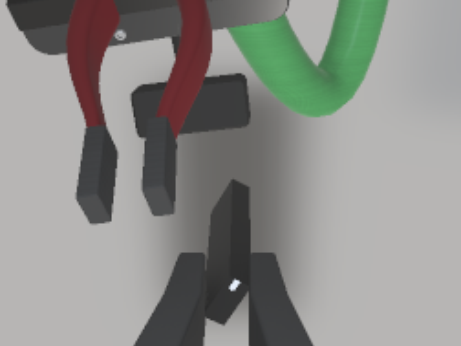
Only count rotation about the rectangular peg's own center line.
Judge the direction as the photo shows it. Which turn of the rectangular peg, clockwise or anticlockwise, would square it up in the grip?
Anticlockwise

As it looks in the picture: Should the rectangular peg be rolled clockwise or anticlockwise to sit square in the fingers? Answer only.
Anticlockwise
